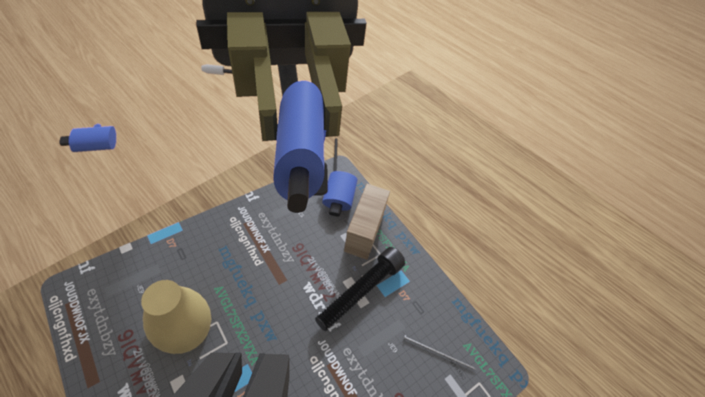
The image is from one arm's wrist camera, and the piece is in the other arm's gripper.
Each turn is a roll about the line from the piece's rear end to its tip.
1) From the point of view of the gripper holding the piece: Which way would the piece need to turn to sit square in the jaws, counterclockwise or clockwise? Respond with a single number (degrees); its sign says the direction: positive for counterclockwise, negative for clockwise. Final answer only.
-8
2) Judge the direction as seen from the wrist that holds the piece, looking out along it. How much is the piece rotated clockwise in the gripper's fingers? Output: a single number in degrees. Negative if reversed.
-8
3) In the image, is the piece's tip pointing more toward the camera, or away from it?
Toward
